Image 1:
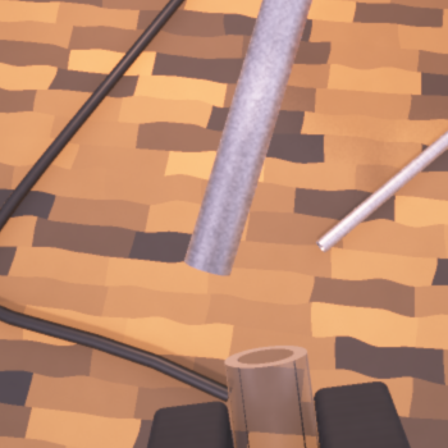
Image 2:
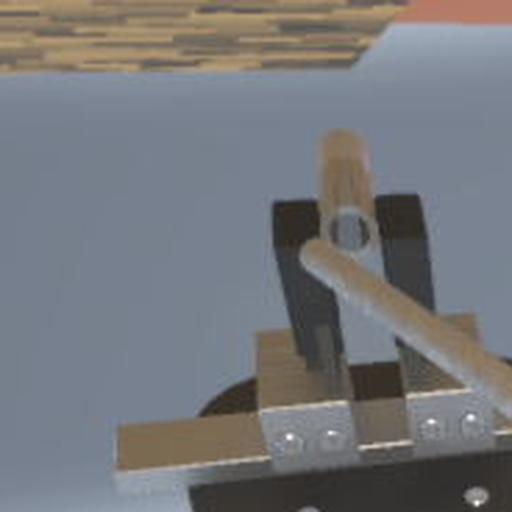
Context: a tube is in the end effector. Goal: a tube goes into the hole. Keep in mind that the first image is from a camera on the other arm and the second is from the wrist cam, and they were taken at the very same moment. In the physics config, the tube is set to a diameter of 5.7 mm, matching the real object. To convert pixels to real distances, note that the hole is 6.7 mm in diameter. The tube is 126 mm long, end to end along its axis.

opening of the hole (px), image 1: (265, 356)
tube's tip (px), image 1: (207, 268)
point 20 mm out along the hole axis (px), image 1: (244, 188)
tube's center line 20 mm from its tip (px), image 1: (255, 107)
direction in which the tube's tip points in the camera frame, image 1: [-0.29, 0.96, 0.00]
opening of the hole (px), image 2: (349, 233)
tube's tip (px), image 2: (316, 255)
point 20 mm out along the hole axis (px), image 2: (353, 272)
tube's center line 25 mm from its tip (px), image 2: (387, 305)
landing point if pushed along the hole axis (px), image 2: (316, 234)
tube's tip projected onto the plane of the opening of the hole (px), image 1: (218, 361)

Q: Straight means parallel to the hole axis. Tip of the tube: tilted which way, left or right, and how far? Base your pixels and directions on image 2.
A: 24° to the left

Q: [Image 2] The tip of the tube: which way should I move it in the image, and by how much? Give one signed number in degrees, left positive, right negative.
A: -24°

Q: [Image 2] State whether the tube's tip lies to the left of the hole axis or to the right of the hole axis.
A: left

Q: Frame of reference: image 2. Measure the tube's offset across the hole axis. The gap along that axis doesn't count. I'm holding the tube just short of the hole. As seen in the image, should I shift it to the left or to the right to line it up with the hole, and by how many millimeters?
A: To the right, 5.6 mm

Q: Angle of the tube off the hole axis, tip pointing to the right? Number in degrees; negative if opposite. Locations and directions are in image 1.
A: -24
